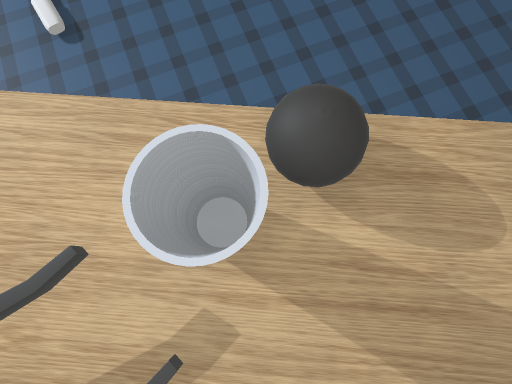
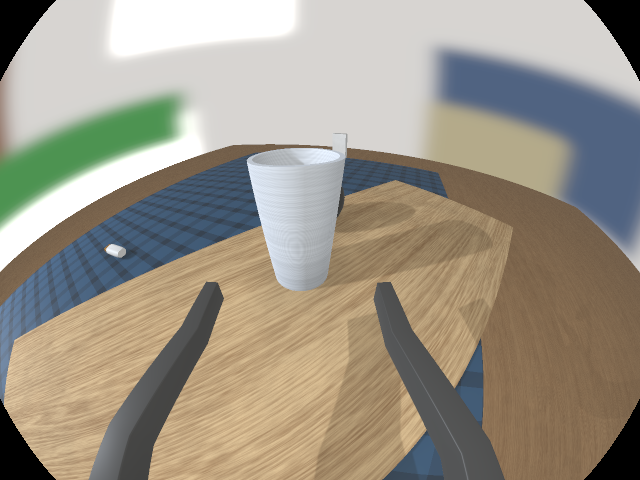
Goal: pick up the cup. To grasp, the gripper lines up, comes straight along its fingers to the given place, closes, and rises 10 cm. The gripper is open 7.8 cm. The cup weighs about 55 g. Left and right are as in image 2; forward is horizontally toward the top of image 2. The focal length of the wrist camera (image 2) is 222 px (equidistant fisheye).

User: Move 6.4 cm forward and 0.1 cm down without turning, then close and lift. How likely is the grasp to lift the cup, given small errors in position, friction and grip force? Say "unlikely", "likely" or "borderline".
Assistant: likely

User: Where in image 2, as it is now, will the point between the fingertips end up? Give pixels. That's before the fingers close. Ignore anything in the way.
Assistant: [303, 228]
